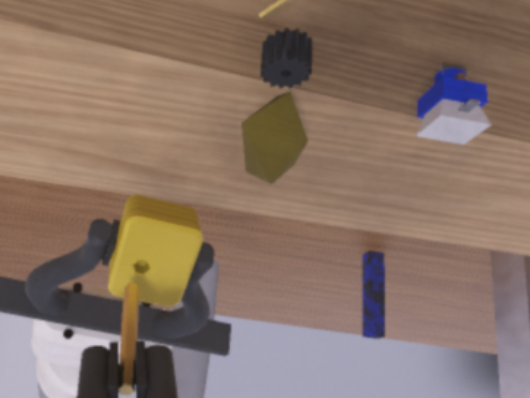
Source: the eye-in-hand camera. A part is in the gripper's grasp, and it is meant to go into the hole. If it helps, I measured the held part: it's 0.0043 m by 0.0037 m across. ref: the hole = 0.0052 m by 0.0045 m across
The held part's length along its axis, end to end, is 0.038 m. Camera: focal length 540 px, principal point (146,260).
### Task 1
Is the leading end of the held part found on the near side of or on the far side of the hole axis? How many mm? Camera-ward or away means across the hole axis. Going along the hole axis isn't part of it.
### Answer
2.9 mm to the far side
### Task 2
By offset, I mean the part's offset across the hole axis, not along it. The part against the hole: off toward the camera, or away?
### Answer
away
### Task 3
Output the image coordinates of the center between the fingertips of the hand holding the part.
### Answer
(127,356)
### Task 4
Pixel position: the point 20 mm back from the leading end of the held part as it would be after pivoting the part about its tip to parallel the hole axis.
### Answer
(131,331)
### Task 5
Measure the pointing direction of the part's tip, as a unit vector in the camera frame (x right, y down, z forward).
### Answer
[0.01, -0.59, 0.81]
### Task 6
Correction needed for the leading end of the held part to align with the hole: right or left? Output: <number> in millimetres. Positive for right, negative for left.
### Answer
2.9
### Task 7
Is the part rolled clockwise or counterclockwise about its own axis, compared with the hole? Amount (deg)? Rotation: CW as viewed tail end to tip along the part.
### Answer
Hard to tell from this view: somewhere between 21° clockwise and 7° counterclockwise. A closer look or another angle would help.
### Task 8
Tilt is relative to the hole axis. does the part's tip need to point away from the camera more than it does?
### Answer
yes
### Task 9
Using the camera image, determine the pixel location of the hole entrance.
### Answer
(141,268)
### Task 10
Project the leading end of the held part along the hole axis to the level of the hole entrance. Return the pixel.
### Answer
(131,276)
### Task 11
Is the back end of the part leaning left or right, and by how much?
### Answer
Left, 2°
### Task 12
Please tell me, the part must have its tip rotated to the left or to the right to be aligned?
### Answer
To the left.
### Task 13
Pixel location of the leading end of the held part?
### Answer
(131,288)
